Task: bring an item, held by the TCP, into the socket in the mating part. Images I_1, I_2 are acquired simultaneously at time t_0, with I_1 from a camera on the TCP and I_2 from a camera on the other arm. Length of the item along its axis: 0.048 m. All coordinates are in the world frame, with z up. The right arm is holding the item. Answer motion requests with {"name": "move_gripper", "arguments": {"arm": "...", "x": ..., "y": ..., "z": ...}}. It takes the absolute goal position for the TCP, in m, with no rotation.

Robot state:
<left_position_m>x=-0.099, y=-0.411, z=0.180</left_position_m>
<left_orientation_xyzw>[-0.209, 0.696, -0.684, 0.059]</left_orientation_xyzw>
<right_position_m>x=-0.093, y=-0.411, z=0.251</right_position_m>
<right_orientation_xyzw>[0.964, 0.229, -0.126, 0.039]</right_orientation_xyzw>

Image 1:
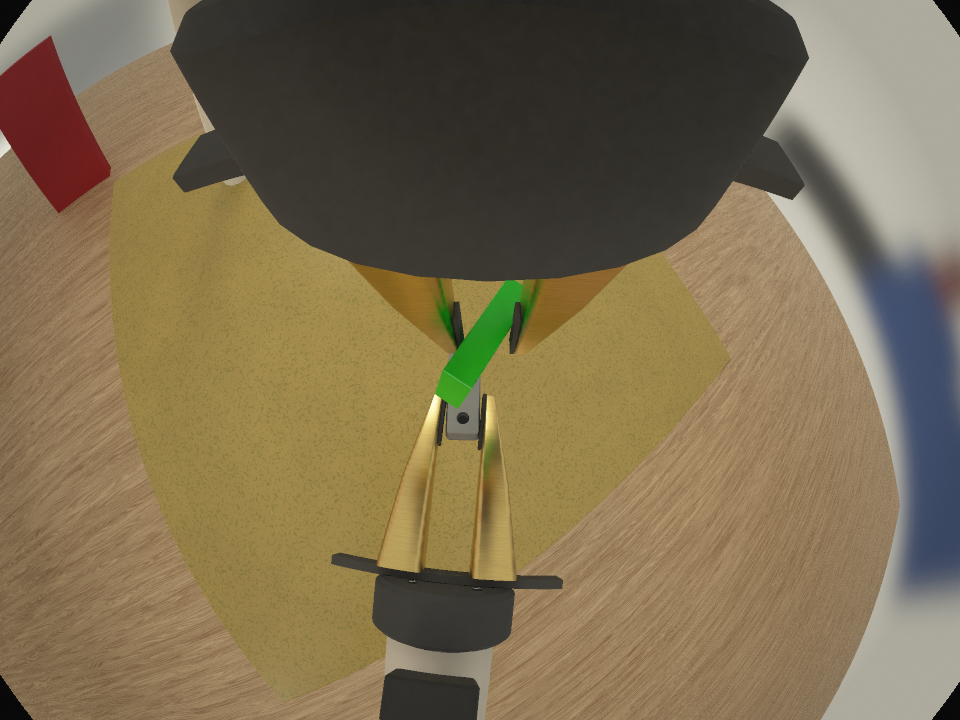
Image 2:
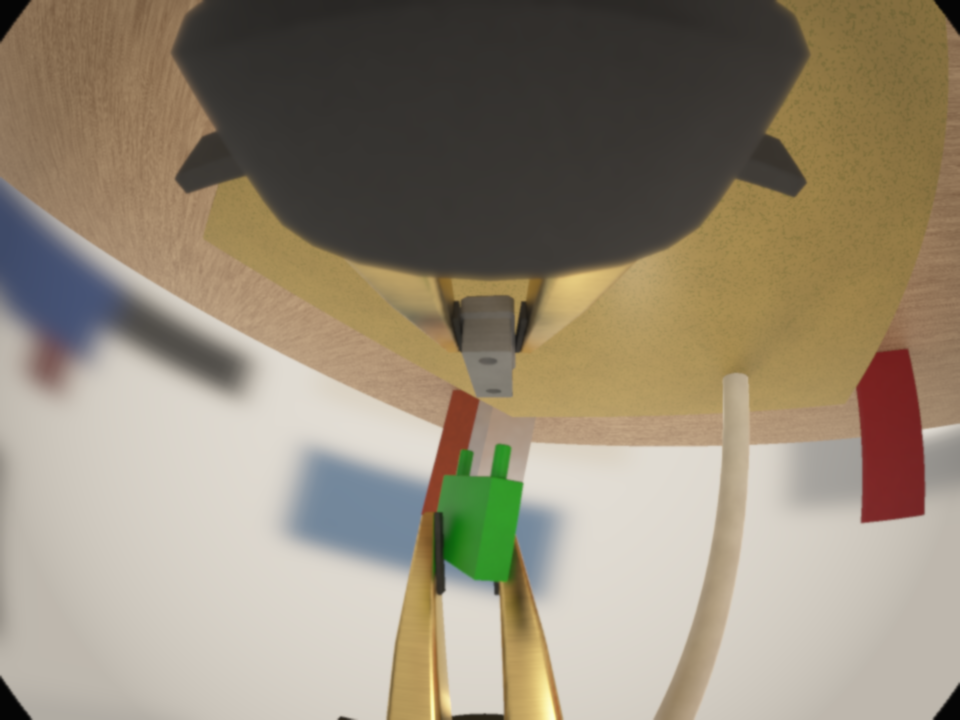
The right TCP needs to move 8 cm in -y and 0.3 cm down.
{"name": "move_gripper", "arguments": {"arm": "right", "x": -0.093, "y": -0.491, "z": 0.248}}

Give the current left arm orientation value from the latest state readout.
[-0.209, 0.696, -0.684, 0.059]
